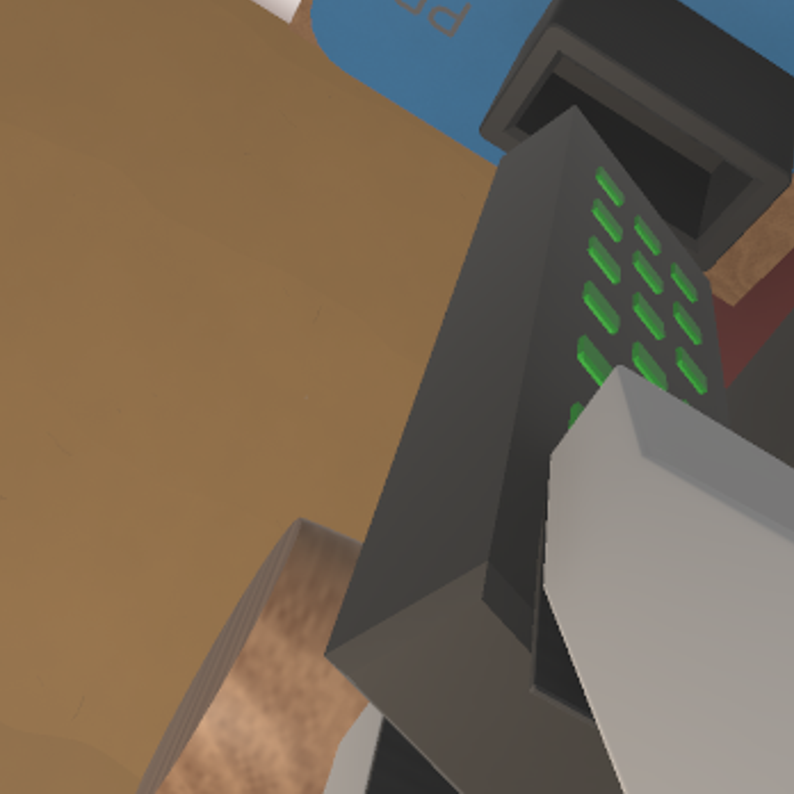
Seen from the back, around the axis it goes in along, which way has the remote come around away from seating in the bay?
Clockwise

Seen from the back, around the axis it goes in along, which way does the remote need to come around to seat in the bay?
Counterclockwise

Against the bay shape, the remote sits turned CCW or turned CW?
CW

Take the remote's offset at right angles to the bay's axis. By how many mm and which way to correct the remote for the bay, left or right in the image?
0.6 mm right

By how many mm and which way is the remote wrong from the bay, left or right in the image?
0.6 mm left

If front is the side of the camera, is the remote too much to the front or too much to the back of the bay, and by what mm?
Too much to the front, 1.0 mm.

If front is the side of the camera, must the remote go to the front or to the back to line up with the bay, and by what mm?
To the back, 1.0 mm.

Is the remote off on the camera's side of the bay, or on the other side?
the camera's side

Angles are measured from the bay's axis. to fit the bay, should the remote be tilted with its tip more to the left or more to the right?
right

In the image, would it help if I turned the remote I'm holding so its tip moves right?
Yes

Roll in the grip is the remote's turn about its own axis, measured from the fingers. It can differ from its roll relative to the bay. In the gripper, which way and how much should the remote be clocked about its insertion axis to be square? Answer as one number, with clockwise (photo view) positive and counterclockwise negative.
-20°

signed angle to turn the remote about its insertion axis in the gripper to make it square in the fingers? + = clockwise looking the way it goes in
-20°

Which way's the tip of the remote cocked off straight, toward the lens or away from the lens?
Away

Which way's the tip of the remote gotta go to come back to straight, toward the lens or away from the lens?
Toward

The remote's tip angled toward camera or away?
away
